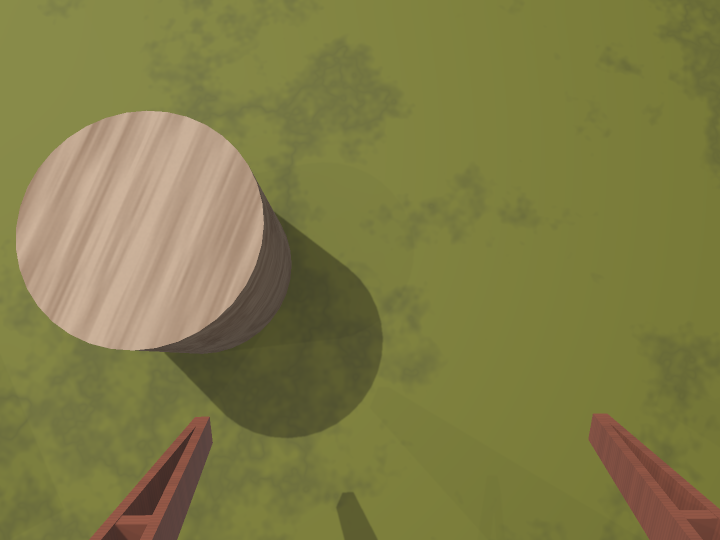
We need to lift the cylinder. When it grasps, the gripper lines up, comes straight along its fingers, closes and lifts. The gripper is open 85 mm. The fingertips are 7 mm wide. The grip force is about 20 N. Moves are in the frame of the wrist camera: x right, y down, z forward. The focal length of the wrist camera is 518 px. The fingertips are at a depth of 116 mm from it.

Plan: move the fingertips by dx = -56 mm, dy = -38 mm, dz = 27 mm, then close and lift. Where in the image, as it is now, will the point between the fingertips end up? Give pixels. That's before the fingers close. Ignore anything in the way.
(192, 262)

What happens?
It's held firmly, and lifts cleanly.
